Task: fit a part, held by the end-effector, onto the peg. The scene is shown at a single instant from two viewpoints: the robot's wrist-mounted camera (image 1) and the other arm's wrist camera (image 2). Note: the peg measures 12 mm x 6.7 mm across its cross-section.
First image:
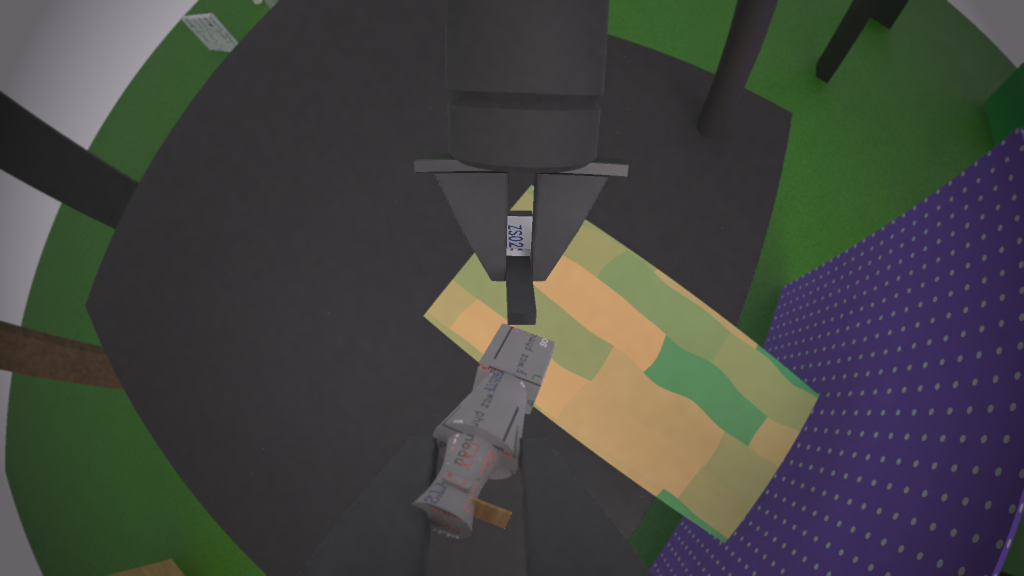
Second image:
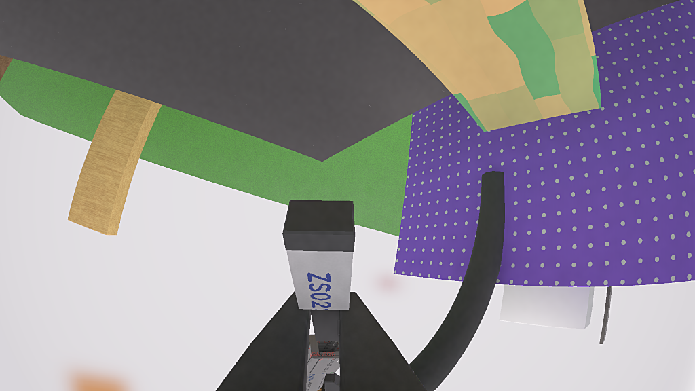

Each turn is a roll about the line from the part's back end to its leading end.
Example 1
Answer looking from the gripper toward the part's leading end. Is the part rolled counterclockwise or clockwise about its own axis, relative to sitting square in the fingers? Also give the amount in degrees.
Clockwise, 12°

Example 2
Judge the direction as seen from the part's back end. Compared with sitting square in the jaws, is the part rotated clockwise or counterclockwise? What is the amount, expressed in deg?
Clockwise, 12°

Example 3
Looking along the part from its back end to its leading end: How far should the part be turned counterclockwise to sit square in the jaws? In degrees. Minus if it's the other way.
12

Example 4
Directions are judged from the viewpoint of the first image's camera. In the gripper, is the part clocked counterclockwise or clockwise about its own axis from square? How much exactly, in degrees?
Clockwise, 12°

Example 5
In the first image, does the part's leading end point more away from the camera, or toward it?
Away
